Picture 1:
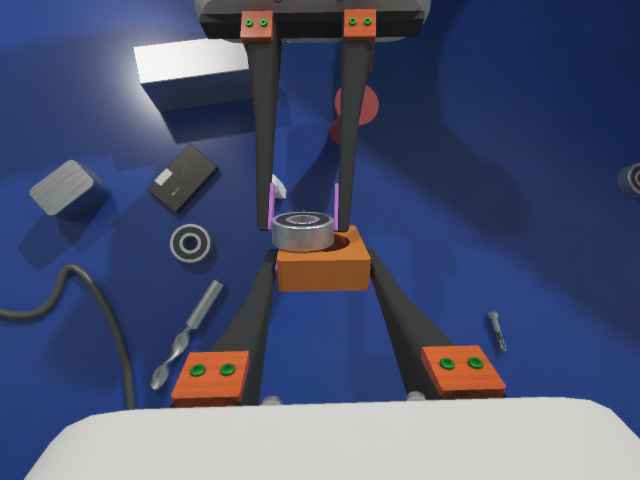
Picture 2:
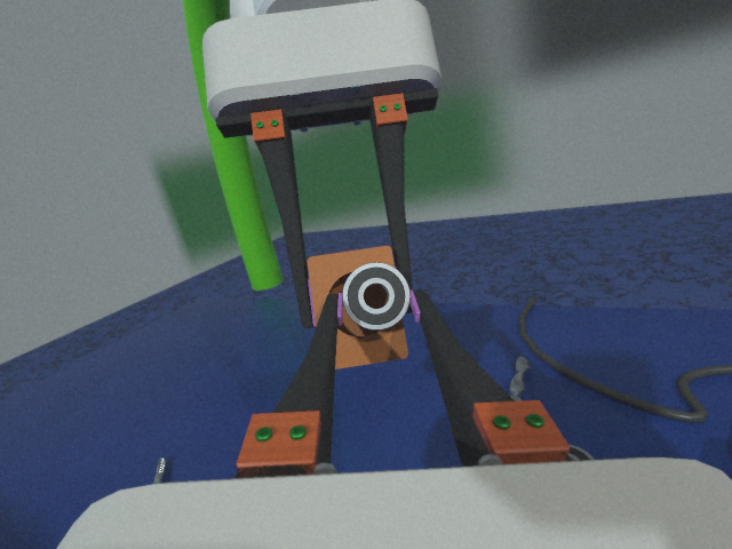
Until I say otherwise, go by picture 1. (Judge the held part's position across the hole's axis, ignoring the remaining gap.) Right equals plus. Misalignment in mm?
-8 mm
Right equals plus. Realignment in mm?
8 mm
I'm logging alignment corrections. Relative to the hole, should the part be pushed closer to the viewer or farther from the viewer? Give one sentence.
It should be pushed farther from the viewer.
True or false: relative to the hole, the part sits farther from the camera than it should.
False
